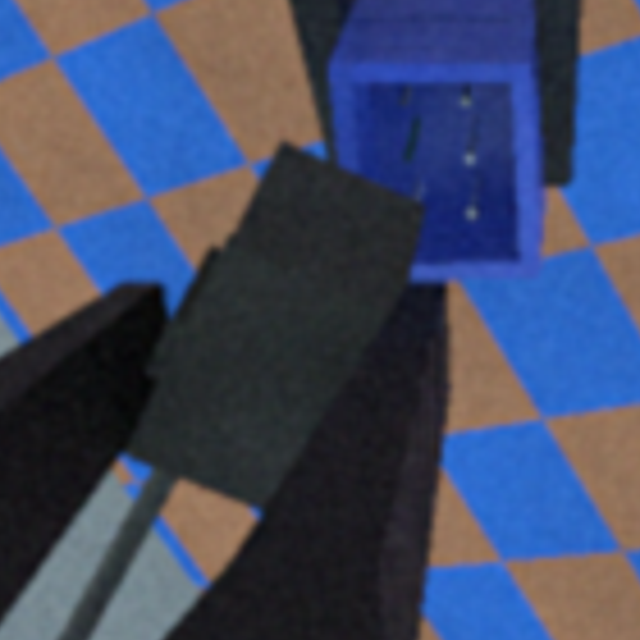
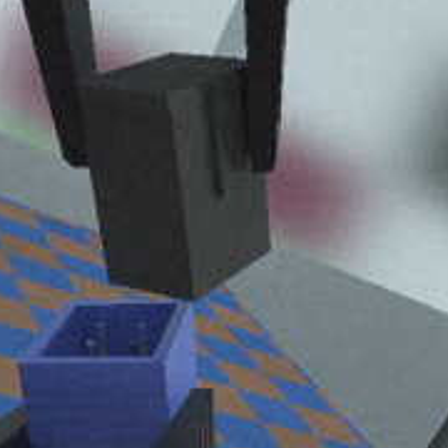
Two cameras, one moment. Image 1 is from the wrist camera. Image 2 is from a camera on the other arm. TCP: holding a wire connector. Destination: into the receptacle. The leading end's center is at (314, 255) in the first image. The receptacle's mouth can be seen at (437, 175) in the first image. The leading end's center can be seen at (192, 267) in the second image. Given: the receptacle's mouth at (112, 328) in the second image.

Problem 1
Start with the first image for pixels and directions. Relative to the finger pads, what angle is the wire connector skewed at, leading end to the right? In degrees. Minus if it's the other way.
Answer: -3
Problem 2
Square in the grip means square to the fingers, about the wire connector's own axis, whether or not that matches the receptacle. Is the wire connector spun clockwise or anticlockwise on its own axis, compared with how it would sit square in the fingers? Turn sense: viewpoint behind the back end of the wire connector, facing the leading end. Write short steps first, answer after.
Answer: Across its leading end, its midline runs from (241, 223) to (385, 287)
Square in the fingers, that would run from (235, 257) to (391, 253)
So it's rolled about 28° clockwise
Answer: Clockwise
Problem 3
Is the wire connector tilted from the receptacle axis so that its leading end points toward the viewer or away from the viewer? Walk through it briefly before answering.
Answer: If it were straight, the wire connector would be seen about 30° from end-on
It's seen about 24° from end-on
Its back end leans 30 - 24 = 6° toward the viewer, so its leading end points away from the viewer
Answer: Away
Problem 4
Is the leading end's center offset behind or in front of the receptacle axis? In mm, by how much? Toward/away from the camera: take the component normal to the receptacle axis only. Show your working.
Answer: The first image: leading end at (314, 255), receptacle at (437, 175)
The second image: leading end at (192, 267), receptacle at (112, 328)
Let g be the gap along the axis, d the offset away from the first image's camera, and s the offset to the right in the first image
s ≈ -9.1 mm
In the first image it looks 9.8 mm out along the axis: 0.44 g + 0.89 d + 0.06 s = 9.8
In the second image it looks 7.4 mm out along the axis: 0.93 g + 0.3 d + 0.2 s = 7.4
Solving: g = 7.3 mm, d = 8.0 mm
Answer: Behind, 8.0 mm
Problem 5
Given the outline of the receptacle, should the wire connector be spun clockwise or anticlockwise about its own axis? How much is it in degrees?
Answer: Anticlockwise, 28°
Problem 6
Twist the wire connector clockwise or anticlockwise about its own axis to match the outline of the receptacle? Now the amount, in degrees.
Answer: Anticlockwise, 28°
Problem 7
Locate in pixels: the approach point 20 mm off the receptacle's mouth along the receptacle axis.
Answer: (415, 276)
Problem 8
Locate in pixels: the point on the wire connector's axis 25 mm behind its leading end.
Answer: (268, 376)
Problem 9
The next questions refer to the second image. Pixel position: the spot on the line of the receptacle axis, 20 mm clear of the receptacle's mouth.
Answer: (96, 187)
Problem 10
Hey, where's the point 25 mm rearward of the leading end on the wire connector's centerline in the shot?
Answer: (171, 89)
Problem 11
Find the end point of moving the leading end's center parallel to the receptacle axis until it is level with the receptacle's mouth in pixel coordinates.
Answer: (196, 316)
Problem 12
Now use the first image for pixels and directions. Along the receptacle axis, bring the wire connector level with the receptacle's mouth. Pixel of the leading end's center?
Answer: (326, 219)
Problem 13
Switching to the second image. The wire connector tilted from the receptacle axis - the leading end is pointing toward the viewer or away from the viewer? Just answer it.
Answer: Away
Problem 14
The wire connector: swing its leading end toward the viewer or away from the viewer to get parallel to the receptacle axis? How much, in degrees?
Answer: Toward, 5°
